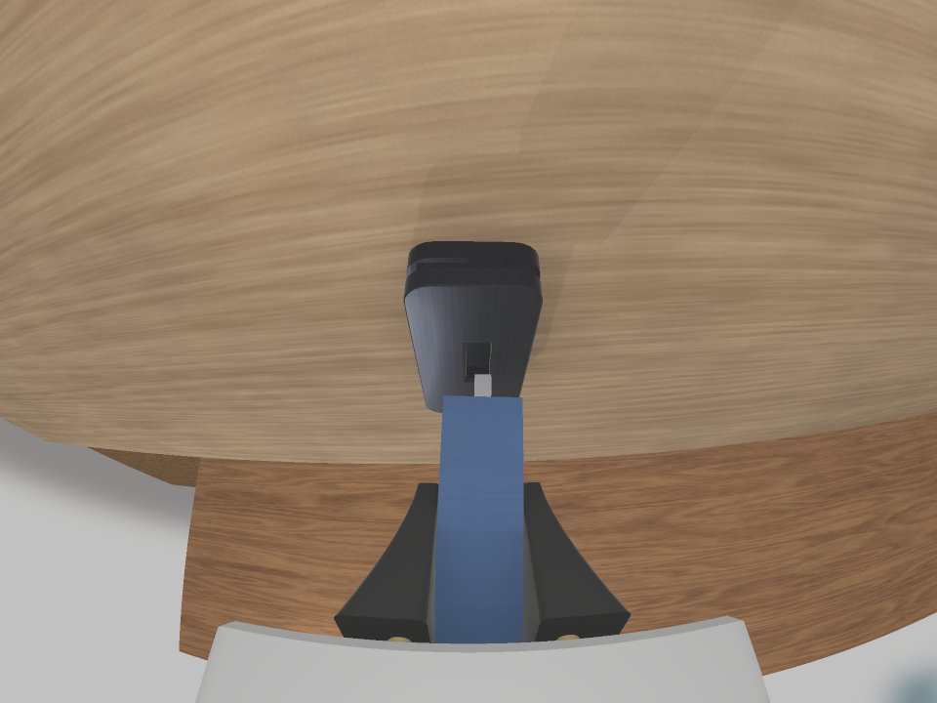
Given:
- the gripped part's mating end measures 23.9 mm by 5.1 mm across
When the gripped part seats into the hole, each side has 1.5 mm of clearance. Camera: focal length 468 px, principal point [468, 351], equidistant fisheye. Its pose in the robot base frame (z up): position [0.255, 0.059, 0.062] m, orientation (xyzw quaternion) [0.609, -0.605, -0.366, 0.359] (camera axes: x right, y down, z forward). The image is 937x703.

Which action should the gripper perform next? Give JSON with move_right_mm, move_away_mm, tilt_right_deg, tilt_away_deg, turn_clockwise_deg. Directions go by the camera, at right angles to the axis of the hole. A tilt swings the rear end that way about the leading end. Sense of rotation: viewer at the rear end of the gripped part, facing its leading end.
{"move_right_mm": -1.2, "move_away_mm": -1.8, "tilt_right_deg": 1, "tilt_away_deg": -1, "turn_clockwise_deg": 0}
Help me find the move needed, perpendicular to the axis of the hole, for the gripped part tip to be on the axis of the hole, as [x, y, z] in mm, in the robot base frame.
[1.8, 1.3, 0.0]
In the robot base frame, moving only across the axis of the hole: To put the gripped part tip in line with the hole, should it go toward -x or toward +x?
+x
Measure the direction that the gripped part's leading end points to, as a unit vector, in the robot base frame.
[0.02, -0.02, -1.00]
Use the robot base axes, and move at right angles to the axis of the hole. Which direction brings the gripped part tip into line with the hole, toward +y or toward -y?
+y
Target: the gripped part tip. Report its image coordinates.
[482, 388]
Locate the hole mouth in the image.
[478, 364]
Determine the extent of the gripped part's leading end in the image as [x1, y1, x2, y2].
[474, 374, 490, 401]
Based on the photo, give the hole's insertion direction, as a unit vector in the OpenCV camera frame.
[0.01, -0.88, 0.47]
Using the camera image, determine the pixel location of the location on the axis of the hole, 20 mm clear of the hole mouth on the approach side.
[478, 420]
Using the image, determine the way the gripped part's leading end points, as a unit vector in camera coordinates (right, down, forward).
[0.03, -0.89, 0.46]
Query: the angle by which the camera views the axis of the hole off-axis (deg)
63
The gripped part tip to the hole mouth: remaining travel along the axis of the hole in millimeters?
8.2 mm
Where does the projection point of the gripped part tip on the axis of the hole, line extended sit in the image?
[478, 386]
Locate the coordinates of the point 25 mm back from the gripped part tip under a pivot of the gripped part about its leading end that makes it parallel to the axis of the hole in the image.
[481, 462]
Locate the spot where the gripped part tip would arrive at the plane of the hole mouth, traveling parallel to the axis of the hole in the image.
[482, 366]
